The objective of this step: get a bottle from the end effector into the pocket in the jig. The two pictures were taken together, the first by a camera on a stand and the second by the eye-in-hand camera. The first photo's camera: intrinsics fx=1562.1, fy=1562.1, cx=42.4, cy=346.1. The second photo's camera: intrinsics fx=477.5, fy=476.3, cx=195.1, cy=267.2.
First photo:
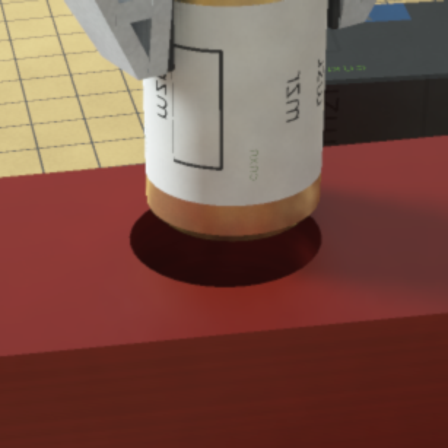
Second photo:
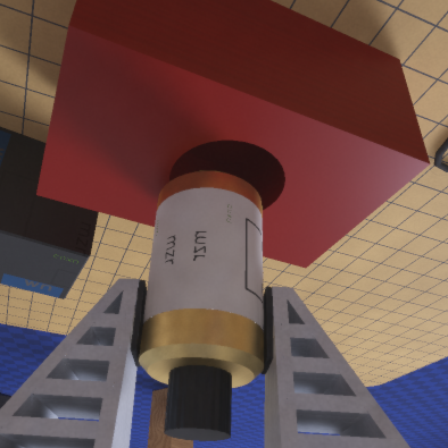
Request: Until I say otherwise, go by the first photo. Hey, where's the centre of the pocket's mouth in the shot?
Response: (225, 236)

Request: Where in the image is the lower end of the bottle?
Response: (232, 206)

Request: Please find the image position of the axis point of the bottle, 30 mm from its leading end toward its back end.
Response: (233, 19)

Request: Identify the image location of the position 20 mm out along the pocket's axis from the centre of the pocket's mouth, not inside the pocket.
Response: (226, 116)

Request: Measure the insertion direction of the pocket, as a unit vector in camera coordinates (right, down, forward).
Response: [0.06, 0.82, 0.56]

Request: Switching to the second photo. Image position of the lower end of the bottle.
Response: (209, 199)

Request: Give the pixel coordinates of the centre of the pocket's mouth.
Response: (226, 183)

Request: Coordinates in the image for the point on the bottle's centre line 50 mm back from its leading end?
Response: (199, 394)

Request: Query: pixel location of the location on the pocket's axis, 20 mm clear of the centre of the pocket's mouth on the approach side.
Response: (226, 249)

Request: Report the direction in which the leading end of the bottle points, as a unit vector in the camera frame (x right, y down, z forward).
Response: [0.06, -0.87, 0.49]

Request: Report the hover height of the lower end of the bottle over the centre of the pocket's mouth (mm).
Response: 2 mm

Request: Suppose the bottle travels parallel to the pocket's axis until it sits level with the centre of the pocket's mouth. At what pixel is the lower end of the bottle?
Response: (210, 193)

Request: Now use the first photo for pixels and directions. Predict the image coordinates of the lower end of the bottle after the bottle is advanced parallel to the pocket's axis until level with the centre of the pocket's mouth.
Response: (232, 217)

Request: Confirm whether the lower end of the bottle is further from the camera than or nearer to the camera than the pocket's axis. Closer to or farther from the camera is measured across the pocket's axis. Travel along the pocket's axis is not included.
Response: Further

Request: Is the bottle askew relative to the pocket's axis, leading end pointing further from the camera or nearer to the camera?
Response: Nearer

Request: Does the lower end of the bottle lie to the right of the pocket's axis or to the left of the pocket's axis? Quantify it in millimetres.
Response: Right, 1 mm

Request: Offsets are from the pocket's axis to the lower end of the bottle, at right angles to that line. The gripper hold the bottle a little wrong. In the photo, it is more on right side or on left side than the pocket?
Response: Right side

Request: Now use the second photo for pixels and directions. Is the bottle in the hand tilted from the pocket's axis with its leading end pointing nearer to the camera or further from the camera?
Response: Nearer

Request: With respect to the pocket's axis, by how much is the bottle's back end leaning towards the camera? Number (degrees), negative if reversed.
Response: -2.1
